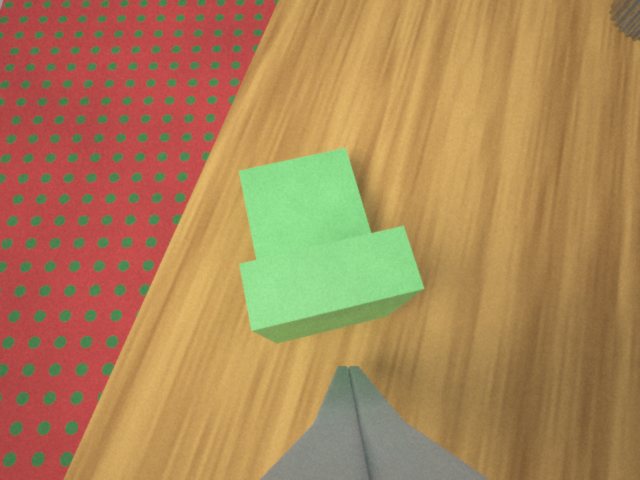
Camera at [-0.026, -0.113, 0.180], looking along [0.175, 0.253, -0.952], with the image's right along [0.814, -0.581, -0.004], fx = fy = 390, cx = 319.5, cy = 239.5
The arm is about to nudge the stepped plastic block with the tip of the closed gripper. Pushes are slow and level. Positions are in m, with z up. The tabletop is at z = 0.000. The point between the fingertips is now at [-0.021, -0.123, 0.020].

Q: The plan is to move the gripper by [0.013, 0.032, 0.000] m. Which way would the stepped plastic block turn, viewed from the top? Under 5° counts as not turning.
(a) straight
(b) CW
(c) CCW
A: a

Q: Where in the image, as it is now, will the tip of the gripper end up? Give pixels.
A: [326, 293]

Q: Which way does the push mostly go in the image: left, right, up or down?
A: up

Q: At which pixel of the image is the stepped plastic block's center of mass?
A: [318, 260]

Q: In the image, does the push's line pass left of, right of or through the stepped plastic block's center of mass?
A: Through it
